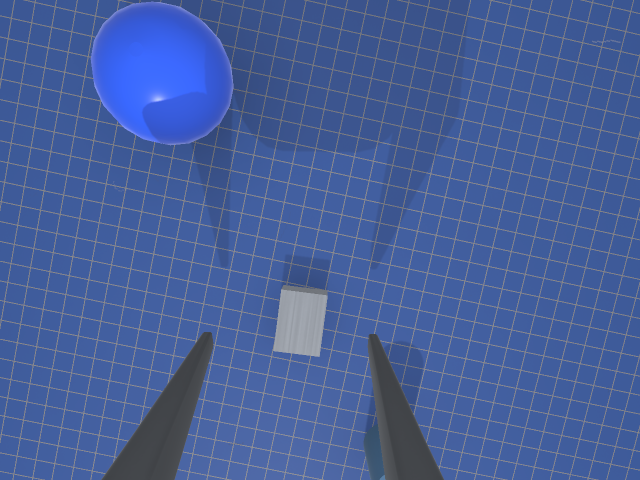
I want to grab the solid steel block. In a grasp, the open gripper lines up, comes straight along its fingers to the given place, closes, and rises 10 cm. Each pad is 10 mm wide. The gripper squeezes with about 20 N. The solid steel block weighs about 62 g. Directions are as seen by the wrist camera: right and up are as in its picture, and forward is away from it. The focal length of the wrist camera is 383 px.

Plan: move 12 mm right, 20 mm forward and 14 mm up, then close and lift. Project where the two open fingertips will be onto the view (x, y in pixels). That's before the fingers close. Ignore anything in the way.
[248, 299] and [387, 301]

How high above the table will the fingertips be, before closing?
7 mm

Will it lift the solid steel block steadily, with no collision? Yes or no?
Yes
